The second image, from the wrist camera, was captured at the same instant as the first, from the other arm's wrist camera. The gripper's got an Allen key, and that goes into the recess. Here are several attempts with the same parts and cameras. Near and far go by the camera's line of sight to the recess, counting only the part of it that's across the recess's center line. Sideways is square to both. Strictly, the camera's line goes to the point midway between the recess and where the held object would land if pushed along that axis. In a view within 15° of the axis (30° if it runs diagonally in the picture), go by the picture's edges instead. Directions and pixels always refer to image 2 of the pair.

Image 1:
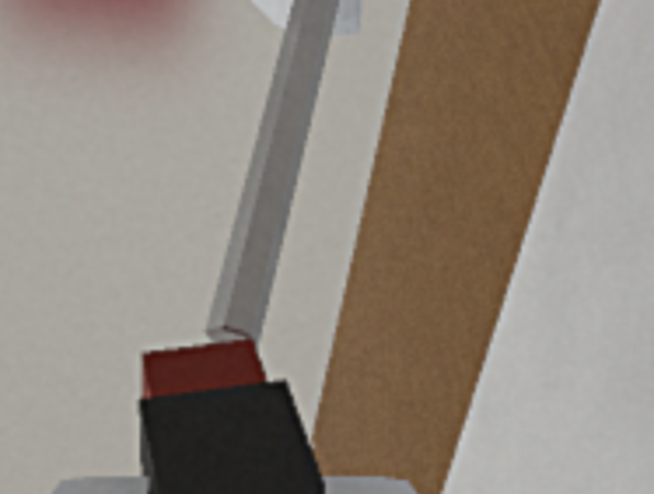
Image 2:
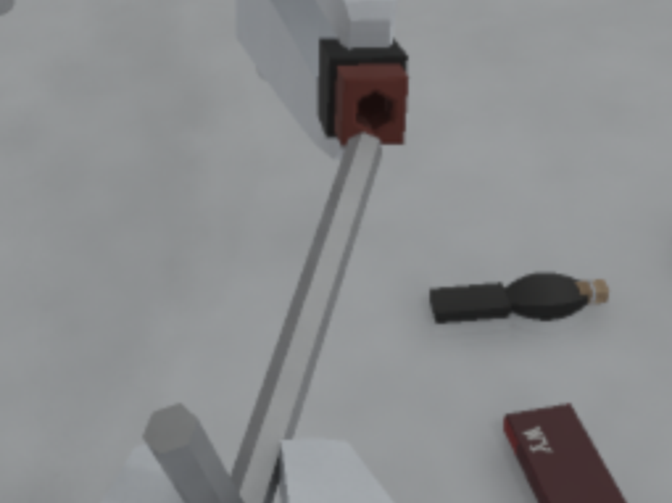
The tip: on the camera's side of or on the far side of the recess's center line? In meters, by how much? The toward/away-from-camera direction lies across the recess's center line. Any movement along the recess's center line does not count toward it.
0.0032 m to the far side

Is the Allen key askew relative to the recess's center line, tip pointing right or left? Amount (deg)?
30° right

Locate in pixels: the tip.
(366, 144)

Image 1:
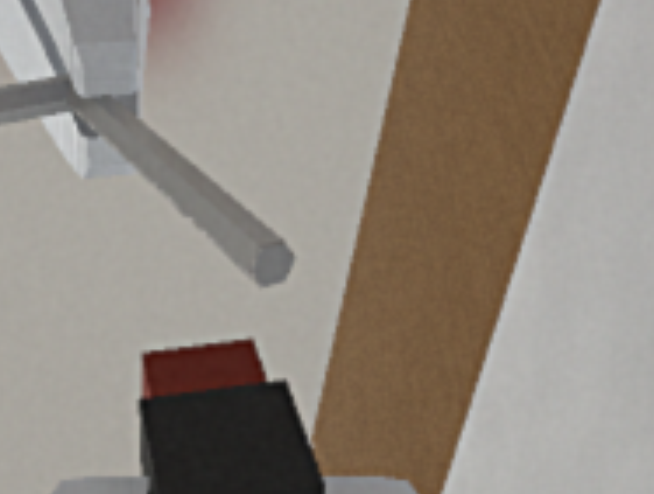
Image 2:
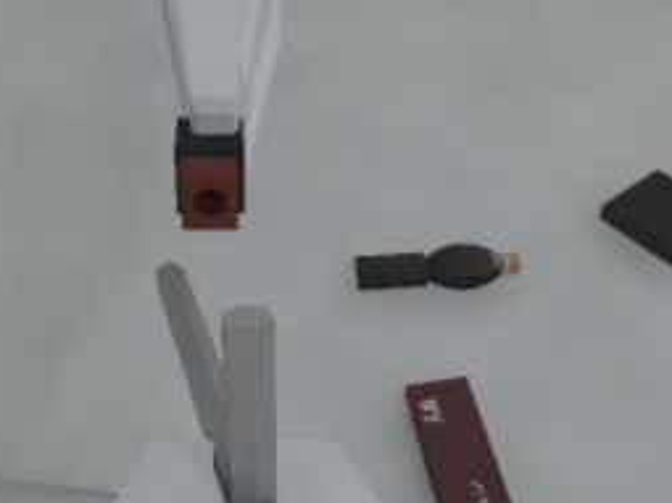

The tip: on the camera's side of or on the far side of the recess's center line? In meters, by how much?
0.0113 m to the far side

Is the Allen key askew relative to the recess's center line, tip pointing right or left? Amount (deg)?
10° left

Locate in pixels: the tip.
(169, 275)

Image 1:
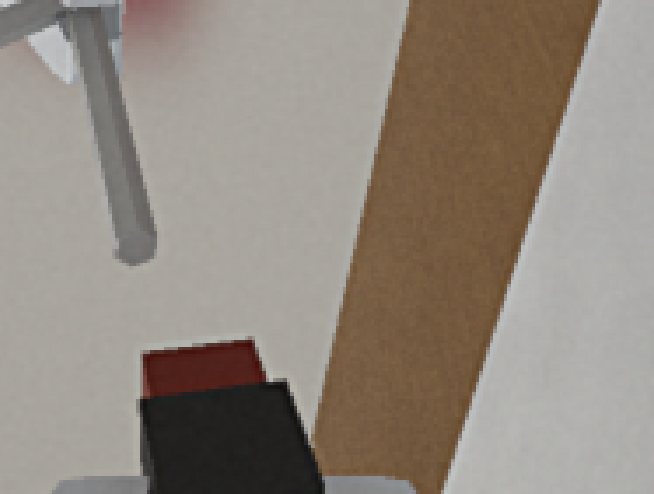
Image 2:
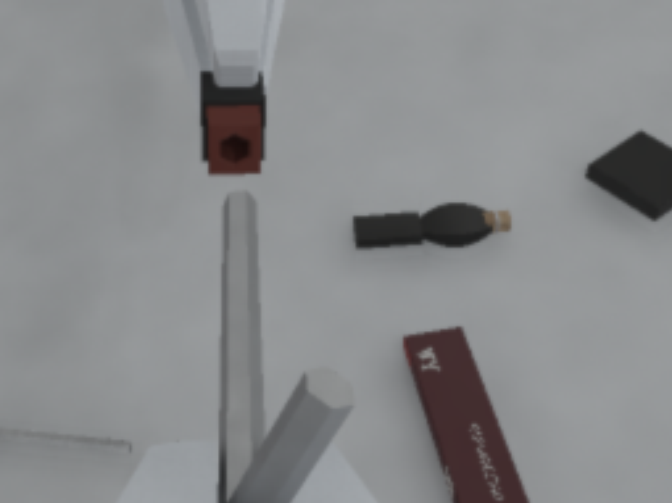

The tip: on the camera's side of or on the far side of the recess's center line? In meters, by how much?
0.0031 m to the camera's side

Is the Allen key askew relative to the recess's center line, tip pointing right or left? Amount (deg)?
2° right

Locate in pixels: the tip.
(239, 202)

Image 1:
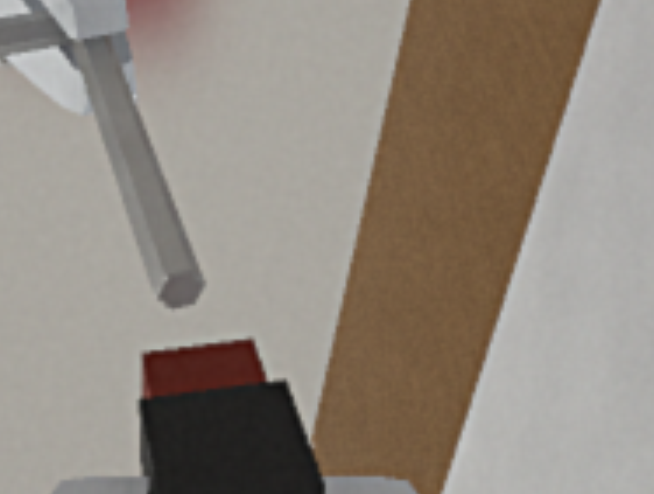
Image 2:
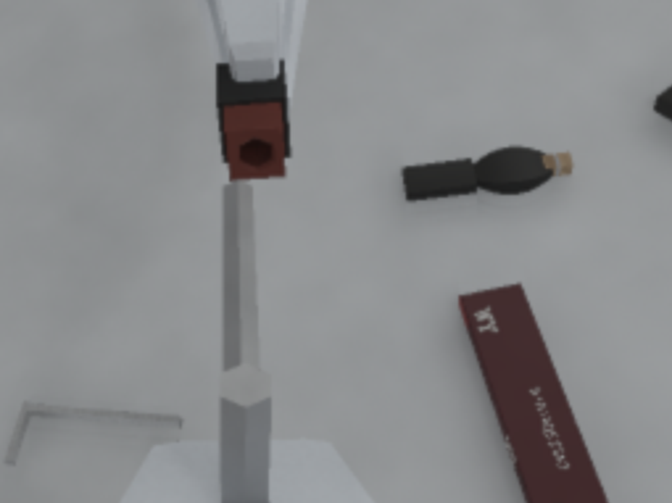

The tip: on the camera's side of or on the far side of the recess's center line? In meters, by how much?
0.0004 m to the far side

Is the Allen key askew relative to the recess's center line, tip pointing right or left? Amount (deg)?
0°

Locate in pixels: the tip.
(237, 192)

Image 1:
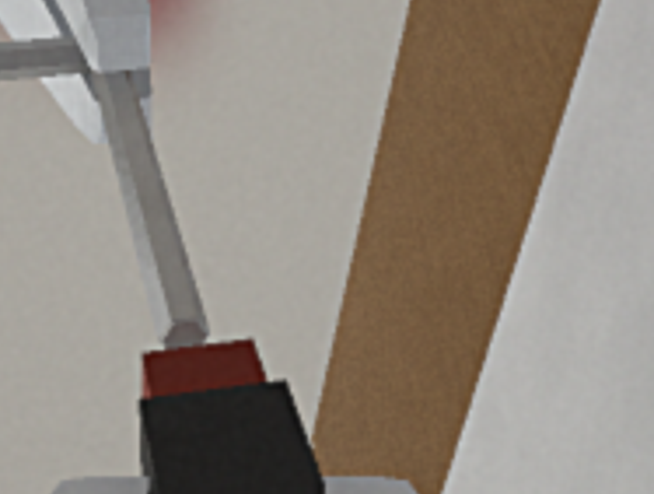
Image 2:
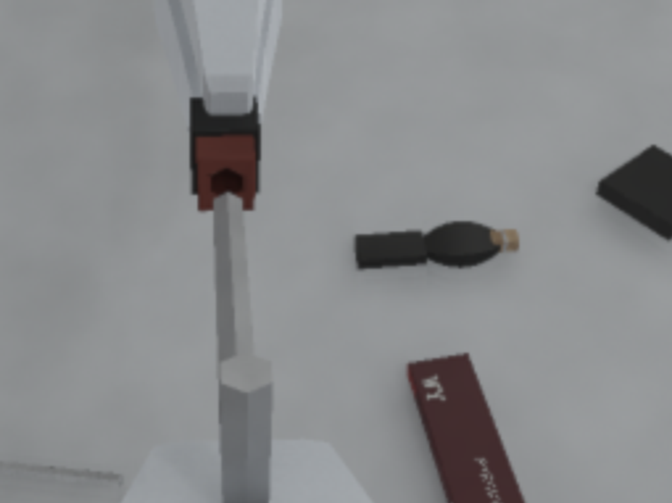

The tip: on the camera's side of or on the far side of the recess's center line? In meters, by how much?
0.0000 m

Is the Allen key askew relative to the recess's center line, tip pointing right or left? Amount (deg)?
0°

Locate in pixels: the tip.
(227, 205)
